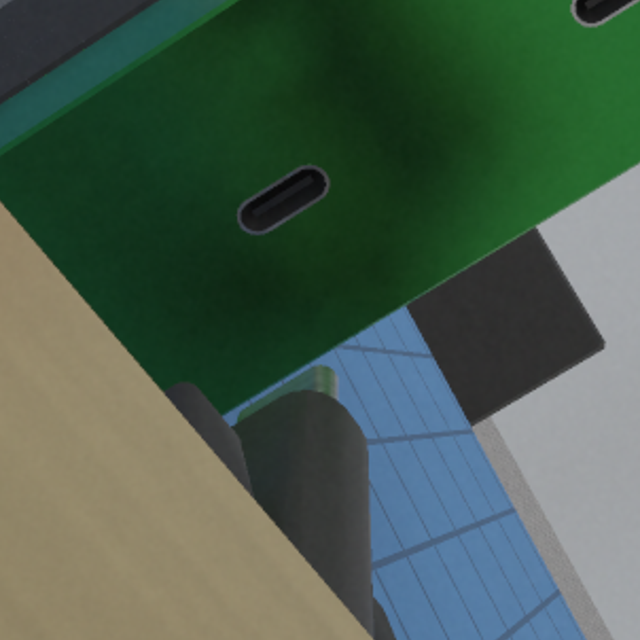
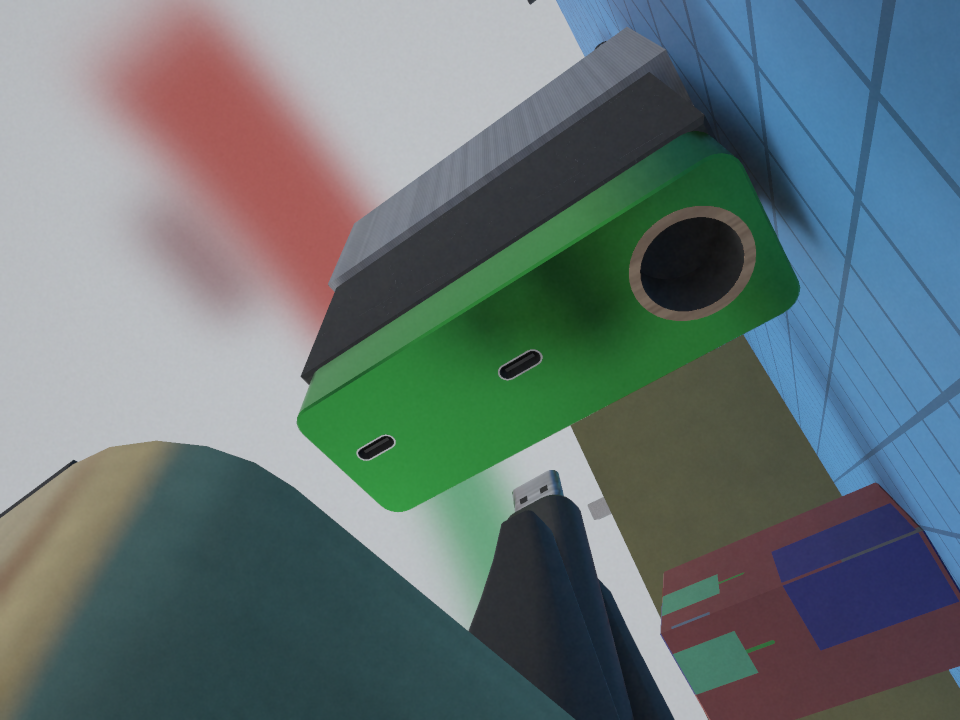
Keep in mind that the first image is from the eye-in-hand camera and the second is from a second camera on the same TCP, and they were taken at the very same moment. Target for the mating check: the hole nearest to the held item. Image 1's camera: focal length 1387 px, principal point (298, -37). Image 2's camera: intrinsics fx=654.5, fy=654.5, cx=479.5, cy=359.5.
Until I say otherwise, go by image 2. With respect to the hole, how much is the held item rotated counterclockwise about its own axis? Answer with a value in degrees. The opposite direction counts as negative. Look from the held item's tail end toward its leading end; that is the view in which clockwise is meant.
1

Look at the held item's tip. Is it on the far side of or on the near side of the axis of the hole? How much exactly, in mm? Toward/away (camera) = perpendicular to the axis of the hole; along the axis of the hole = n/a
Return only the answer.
far side, 1 mm

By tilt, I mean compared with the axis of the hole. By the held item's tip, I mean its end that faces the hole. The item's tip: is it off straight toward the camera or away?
Toward, by 4°.

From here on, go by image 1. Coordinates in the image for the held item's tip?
(287, 399)

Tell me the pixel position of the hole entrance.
(283, 199)

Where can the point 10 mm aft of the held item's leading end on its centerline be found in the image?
(281, 482)

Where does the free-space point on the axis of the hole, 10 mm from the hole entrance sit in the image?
(286, 250)

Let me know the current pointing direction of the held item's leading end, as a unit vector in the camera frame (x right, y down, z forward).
[0.03, -0.23, 0.97]

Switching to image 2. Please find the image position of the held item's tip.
(535, 482)

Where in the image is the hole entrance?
(520, 364)

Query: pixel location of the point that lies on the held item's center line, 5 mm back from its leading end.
(539, 507)

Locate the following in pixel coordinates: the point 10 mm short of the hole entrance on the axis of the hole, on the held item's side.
(522, 394)

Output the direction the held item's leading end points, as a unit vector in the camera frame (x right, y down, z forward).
[-0.07, -0.59, 0.81]

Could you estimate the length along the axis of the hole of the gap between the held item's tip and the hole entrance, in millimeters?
33 mm

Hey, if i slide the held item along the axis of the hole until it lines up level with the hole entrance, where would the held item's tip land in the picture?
(522, 366)

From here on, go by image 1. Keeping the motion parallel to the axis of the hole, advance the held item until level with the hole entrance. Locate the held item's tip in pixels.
(277, 195)
